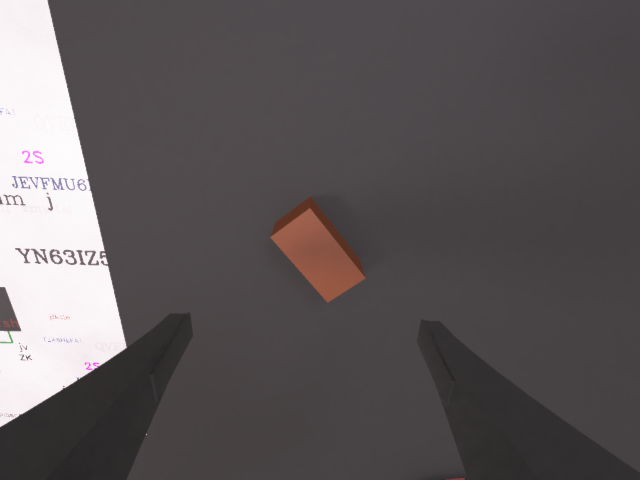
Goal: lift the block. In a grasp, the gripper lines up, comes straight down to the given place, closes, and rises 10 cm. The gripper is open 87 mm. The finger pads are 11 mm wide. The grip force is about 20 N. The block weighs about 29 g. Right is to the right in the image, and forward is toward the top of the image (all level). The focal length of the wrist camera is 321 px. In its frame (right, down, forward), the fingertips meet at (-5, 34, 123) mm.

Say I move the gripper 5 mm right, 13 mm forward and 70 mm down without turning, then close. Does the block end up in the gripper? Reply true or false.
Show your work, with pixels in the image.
Open fingertips: (240, 228) and (392, 234)
Their height above the table: 11 mm
Way in: clear.
The fingers overlap it by 13 mm from their tips.
Width at the pads: 38 mm
Once gripped, the pads press on it about 5° from head-on.
Weight: about 29 g
Center of mass: (319, 249), 14 mm horizontally from the middle of where it's gripped
The pads can hold that.
Answer: true

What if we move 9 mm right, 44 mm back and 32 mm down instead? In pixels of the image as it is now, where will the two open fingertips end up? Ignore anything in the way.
(244, 355) and (408, 359)

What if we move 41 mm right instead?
(300, 321) and (524, 328)

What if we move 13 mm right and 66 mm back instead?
(243, 443) and (430, 446)
